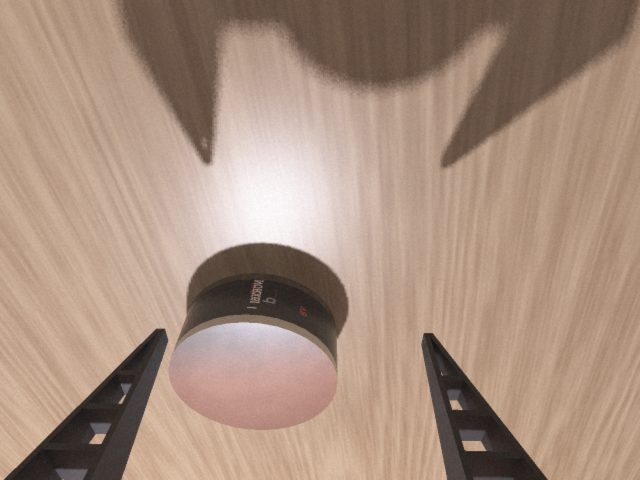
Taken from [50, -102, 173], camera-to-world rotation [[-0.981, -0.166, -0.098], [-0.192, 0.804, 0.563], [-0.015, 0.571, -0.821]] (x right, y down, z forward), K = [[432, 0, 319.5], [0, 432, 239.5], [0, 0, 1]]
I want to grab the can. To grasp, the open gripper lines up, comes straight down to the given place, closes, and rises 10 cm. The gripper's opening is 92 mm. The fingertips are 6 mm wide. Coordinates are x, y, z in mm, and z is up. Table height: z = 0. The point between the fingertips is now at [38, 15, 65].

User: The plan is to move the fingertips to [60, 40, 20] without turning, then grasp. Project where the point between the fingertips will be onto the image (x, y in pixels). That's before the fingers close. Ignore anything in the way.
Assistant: [246, 294]

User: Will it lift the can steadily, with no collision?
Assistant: No
